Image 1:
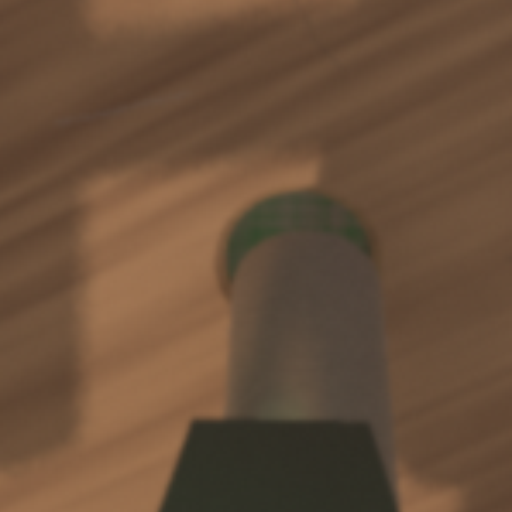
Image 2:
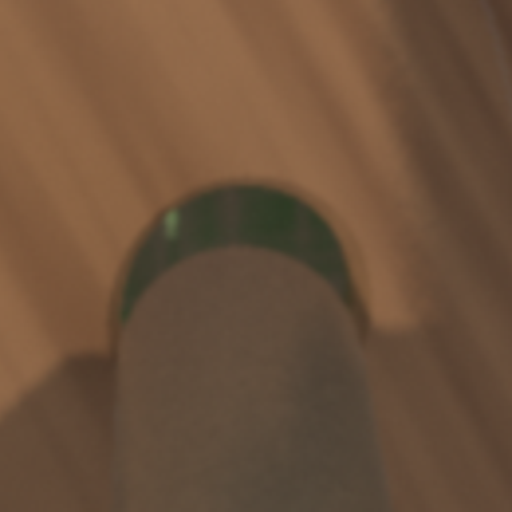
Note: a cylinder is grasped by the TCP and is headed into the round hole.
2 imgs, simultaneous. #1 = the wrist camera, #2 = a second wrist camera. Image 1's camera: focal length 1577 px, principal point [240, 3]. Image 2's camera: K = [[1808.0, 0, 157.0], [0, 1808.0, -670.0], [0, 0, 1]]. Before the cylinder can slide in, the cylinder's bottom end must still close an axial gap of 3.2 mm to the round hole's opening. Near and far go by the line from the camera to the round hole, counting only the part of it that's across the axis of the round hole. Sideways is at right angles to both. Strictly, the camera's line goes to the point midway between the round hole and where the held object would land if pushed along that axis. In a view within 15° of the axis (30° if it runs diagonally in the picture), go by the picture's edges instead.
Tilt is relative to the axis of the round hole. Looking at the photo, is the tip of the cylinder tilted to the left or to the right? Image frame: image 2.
To the right.
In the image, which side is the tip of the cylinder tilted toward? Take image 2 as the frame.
Right
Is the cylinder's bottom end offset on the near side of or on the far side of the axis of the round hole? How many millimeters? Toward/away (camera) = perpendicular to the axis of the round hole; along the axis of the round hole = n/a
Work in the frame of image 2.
0.5 mm to the far side
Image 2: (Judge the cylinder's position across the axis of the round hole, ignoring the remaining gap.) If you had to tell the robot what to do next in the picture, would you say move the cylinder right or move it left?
I'd say move it right.
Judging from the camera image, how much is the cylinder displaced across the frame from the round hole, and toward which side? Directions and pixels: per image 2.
1.1 mm toward the left
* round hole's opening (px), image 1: [298, 263]
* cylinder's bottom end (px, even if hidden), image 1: [306, 283]
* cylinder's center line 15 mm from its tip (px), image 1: [307, 368]
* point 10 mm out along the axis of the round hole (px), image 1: [298, 302]
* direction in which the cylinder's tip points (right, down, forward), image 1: [0.03, -0.41, 0.91]
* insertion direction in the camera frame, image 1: [0.04, -0.25, 0.97]
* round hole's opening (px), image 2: [241, 312]
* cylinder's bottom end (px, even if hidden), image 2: [238, 352]
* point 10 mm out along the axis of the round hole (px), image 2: [275, 397]
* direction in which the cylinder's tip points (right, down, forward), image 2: [0.00, 0.00, 1.00]
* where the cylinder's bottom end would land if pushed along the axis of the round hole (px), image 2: [228, 326]
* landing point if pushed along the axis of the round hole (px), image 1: [306, 270]
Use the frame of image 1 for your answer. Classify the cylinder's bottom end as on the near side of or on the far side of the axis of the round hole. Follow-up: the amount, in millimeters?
0.9 mm to the far side
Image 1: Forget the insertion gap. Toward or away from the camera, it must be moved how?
Toward the camera
